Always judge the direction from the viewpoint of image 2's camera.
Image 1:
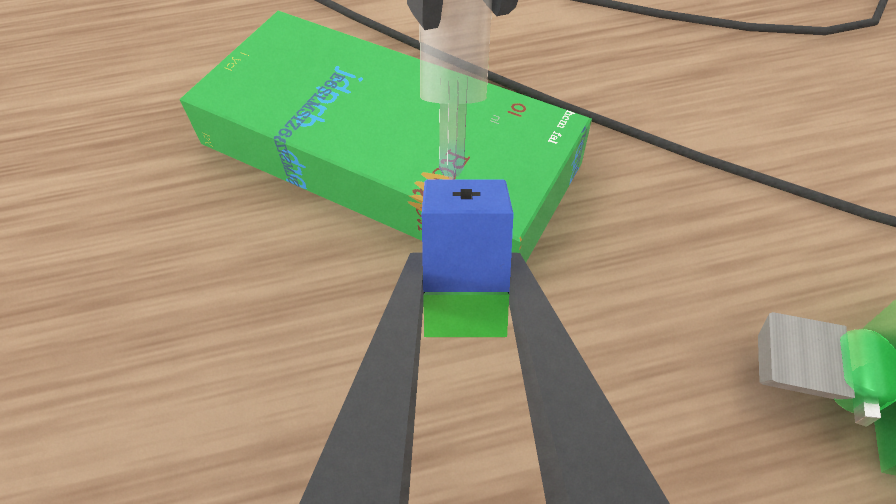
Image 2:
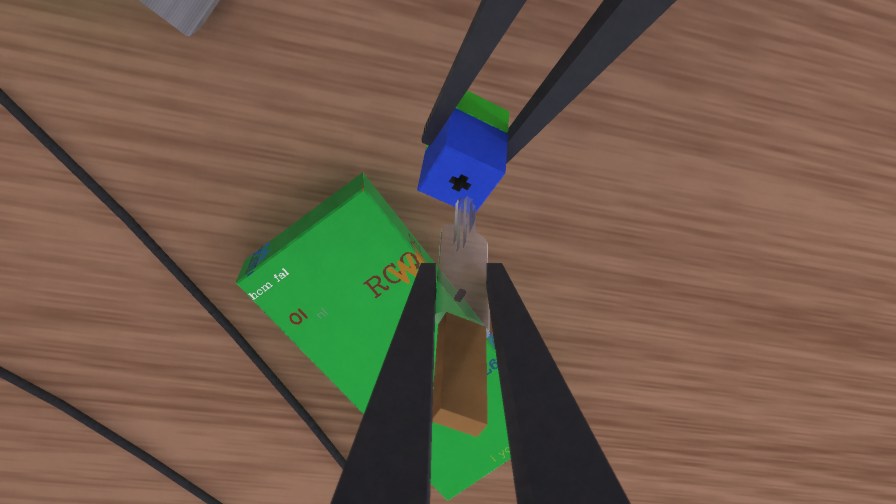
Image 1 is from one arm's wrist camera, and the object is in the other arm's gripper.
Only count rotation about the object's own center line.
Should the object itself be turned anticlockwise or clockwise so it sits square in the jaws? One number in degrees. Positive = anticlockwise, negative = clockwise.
26
